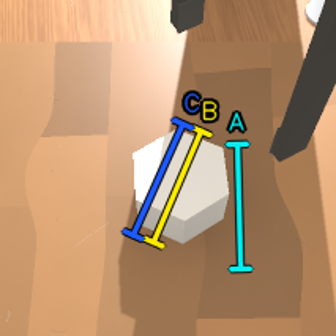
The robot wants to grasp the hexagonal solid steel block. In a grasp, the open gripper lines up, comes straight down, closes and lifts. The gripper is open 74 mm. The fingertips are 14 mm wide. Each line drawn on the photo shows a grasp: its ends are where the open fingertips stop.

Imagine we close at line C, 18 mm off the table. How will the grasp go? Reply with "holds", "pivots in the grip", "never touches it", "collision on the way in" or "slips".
holds
